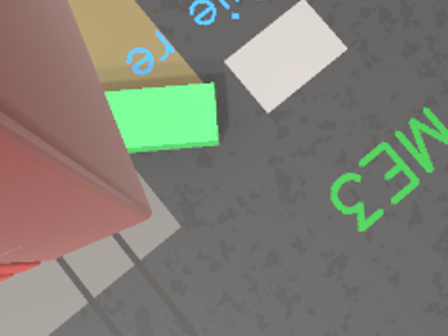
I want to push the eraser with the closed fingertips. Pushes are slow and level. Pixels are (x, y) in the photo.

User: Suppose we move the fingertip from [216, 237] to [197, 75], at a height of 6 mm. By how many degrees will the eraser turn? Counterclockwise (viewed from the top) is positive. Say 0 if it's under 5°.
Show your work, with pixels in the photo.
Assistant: In the photo, it goes mostly up.
The center of mass is at [145, 120].
The push's line passes right of the center of mass.
Pushing up, right of the center of mass, turns it counterclockwise.
Answer: 59
